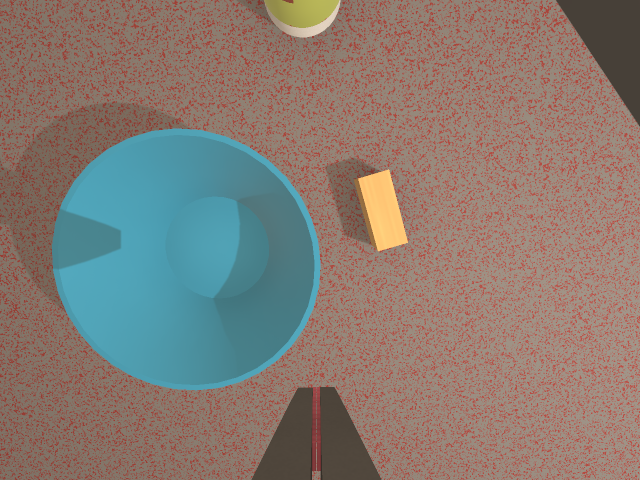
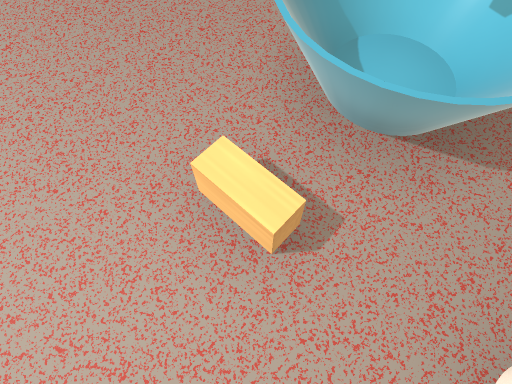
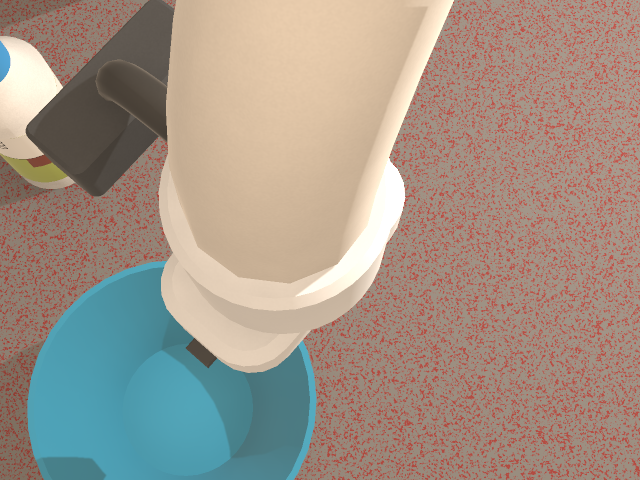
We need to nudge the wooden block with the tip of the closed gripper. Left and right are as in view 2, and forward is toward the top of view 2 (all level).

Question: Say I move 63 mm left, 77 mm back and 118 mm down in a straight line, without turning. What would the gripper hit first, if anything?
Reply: Nothing
